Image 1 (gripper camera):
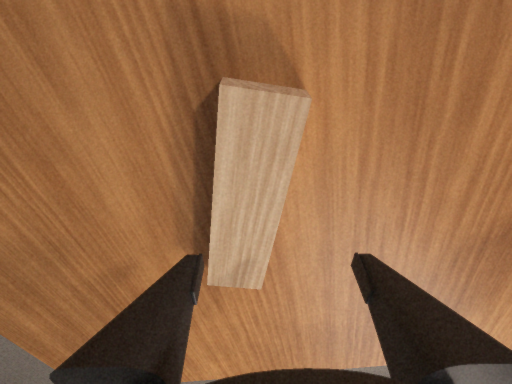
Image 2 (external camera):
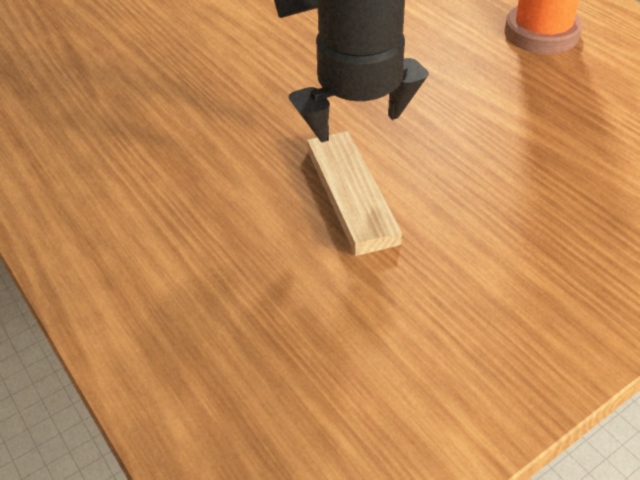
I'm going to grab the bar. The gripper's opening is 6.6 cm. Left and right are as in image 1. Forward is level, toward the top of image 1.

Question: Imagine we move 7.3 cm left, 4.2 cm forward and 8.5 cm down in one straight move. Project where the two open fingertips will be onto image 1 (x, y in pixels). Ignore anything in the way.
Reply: (100, 105) and (206, 105)

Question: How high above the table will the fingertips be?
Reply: -2.0 cm

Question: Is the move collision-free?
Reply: No.
